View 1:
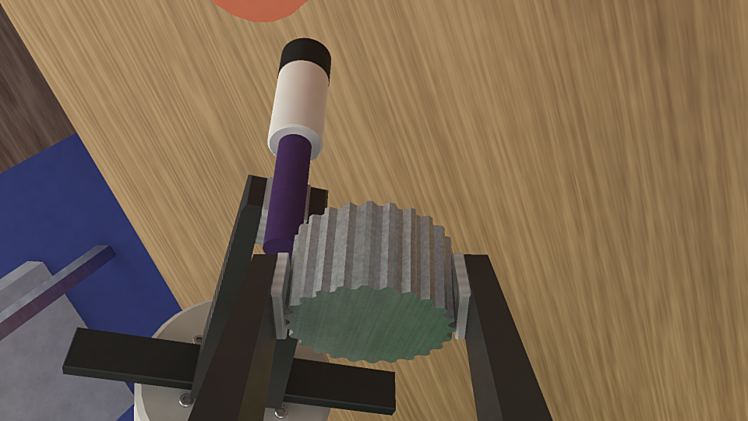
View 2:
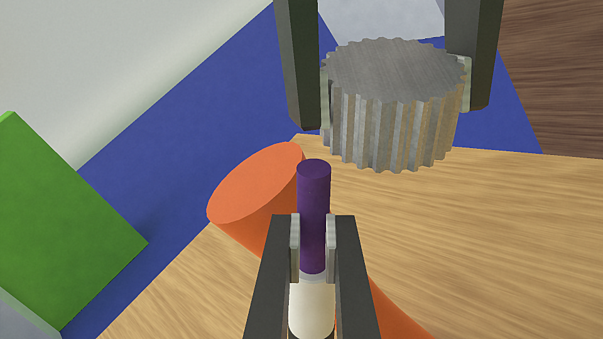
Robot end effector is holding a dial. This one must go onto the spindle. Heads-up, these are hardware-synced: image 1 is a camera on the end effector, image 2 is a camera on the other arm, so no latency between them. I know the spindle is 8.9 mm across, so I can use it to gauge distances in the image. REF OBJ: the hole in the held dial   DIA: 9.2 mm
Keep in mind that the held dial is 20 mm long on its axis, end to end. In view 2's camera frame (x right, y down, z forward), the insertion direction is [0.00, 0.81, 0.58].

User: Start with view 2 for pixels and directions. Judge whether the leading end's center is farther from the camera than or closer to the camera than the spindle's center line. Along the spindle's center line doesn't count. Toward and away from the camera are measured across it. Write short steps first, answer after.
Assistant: View 2: leading end at [385, 132], spindle at [313, 168]
View 1: leading end at [373, 249], spindle at [281, 249]
Let g be the gap along the axis, d the offset away from view 2's camera, and s the offset to the right in view 2
s ≈ 18.0 mm
In view 2 it looks 9.8 mm out along the axis: 0.81 g + 0.58 d - 0.05 s = 9.8
In view 1 it looks -2.5 mm out along the axis: 0.82 g - 0.57 d + 0.1 s = -2.5
Solving: g = 3.8 mm, d = 13.1 mm
So: farther
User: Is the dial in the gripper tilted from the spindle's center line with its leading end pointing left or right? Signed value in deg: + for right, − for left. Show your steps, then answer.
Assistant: Leading end at [385, 132]
10 mm back along its center line: [388, 100]
If it were straight, that would be at [389, 99]
The difference has a component of 0.4 px left
At about 3.93 px/mm, that's 0.4 / 3.93 = 0.1 mm
Its tail end leans asin(0.1 / 10) = 1° that way, so its leading end points right
So: 1
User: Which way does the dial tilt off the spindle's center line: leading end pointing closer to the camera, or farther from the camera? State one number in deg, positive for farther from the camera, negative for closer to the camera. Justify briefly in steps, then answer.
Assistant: Leading end at [385, 132]
10 mm back along its center line: [388, 100]
If it were straight, that would be at [389, 99]
The difference has a component of 0.9 px closer to the camera
At about 1.82 px/mm, that's 0.9 / 1.82 = 0.5 mm
Its tail end leans asin(0.5 / 10) = 3° that way, so its leading end points farther from the camera
So: 3
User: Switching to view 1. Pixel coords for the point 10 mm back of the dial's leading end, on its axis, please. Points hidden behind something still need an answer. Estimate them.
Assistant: [371, 288]
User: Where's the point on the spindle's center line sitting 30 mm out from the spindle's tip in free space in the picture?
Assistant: [266, 368]
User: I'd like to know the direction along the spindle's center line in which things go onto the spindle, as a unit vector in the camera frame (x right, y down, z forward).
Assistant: [0.01, -0.77, 0.63]
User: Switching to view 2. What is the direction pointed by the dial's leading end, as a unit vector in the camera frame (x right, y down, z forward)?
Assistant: [0.02, 0.78, 0.62]
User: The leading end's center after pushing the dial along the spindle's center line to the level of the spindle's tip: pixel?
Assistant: [384, 144]
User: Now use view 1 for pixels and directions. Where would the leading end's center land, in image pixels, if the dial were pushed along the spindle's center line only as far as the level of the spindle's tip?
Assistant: [373, 235]
